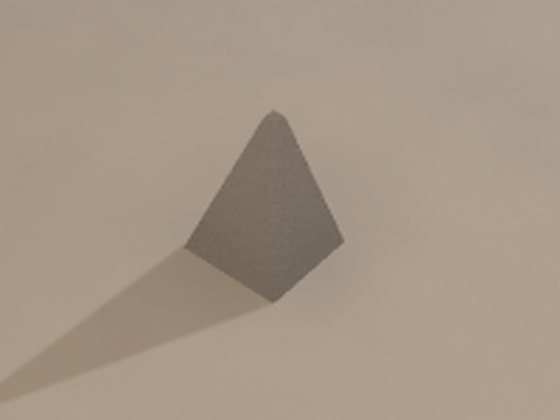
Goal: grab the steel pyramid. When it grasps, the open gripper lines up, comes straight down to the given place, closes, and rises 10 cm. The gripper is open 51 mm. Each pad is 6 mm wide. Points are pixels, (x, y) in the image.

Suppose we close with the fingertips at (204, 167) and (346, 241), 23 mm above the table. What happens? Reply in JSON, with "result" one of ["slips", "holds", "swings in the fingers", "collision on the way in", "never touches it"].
{"result": "holds"}
